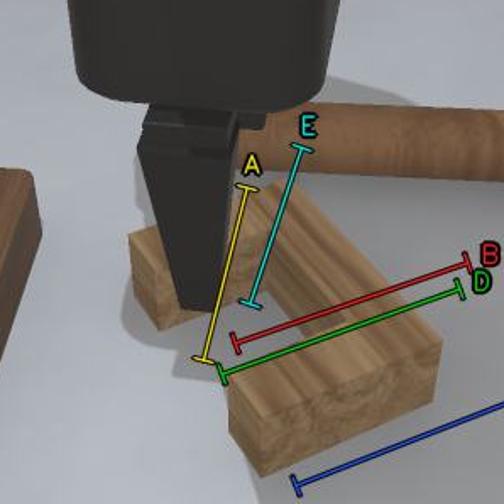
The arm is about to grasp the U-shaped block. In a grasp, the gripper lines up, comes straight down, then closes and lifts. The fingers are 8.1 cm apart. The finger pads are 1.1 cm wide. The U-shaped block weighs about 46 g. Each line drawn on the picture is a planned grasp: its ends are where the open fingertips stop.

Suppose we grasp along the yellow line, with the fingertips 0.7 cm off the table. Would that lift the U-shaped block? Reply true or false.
true
